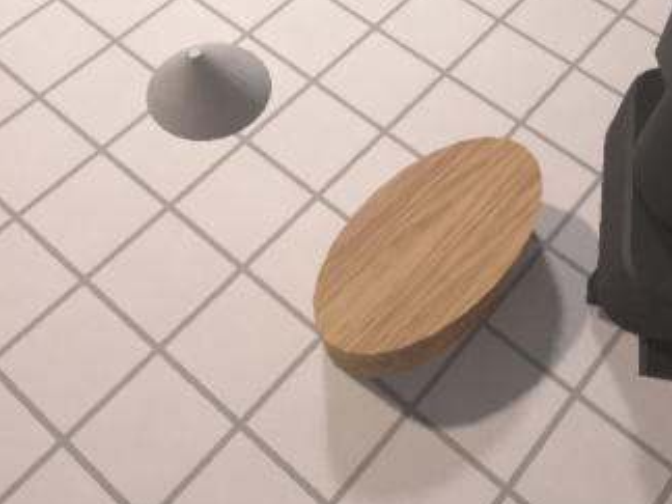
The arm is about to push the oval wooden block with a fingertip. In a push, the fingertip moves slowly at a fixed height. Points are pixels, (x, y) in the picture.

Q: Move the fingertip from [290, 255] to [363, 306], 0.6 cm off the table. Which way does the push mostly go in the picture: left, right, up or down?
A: right

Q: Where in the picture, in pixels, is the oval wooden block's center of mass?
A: [431, 255]

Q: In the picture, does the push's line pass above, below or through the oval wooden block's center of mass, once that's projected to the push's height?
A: Below it

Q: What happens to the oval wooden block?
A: It slides, and turns counterclockwise by about 20° (seen from above).
